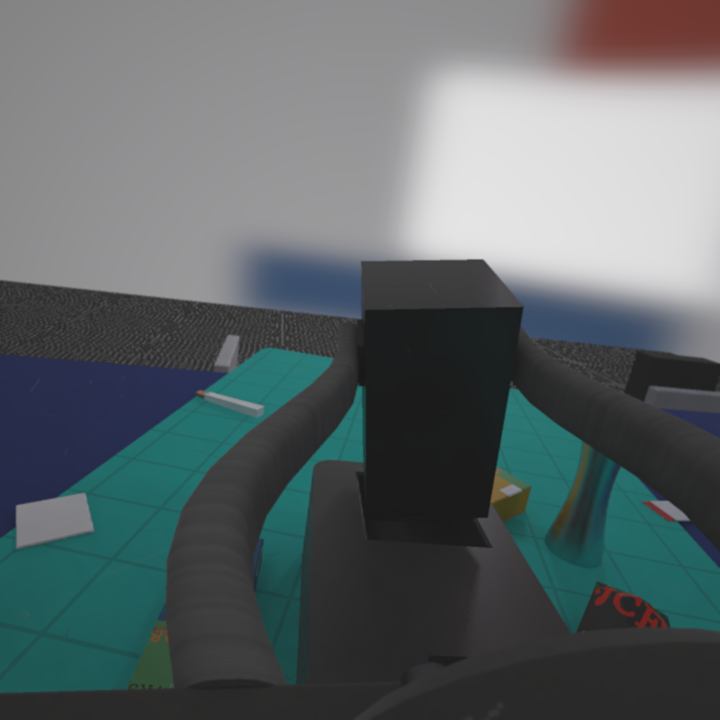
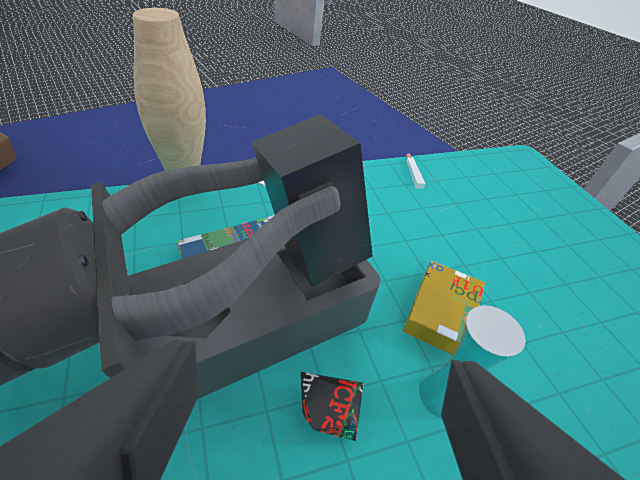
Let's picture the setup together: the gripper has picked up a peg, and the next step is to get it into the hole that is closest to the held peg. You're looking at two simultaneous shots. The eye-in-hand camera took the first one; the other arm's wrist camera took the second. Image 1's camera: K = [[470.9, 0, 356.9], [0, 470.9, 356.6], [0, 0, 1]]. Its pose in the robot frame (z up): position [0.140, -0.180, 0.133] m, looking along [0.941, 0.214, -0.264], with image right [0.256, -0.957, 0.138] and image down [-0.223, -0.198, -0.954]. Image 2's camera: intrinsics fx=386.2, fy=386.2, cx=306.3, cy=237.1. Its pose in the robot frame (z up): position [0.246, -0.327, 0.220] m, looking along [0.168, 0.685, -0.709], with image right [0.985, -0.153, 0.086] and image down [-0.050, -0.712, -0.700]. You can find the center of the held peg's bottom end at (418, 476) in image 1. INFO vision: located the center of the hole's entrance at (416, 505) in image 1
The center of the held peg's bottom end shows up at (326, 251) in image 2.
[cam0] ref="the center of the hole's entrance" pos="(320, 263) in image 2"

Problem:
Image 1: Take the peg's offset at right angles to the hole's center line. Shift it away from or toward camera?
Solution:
Toward
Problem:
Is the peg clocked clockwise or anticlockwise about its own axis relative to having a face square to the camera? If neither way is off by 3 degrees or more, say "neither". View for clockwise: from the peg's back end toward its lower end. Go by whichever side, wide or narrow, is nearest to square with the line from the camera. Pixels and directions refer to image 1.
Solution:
Anticlockwise
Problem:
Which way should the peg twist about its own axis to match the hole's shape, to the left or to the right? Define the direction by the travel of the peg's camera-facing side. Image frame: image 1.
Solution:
Right
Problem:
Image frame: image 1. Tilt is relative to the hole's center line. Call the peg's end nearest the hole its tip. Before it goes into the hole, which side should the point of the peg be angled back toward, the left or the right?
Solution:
It should be angled back toward the left.
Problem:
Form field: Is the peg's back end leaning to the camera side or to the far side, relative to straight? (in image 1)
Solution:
The back end leans 15° to the camera side.
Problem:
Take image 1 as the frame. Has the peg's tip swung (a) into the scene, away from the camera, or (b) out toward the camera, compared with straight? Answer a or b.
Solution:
a
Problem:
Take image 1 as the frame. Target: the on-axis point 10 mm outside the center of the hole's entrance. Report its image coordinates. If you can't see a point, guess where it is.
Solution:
(421, 481)
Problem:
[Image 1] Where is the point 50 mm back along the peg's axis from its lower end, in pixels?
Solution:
(426, 356)
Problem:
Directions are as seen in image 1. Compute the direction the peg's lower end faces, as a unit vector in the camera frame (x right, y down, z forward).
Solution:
[0.01, 0.88, 0.48]
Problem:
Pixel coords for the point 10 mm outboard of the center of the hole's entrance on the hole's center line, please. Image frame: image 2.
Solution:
(321, 252)
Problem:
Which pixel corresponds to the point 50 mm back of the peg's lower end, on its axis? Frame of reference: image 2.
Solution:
(312, 184)
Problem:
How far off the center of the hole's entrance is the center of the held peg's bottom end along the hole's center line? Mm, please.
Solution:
9.8 mm
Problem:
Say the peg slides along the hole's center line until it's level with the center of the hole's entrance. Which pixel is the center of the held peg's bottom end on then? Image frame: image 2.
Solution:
(325, 261)
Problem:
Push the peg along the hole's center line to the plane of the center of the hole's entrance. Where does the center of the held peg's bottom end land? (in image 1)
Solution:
(414, 500)
